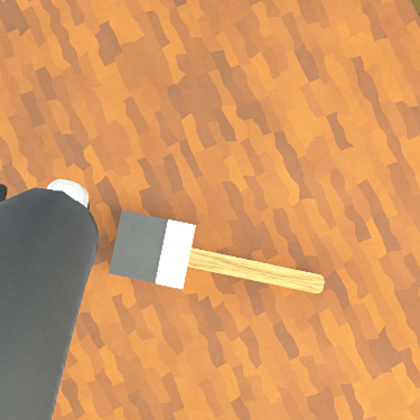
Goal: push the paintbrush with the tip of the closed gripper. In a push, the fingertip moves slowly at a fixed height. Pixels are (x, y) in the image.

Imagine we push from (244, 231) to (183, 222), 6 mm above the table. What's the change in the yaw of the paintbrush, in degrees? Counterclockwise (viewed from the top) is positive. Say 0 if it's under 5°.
9
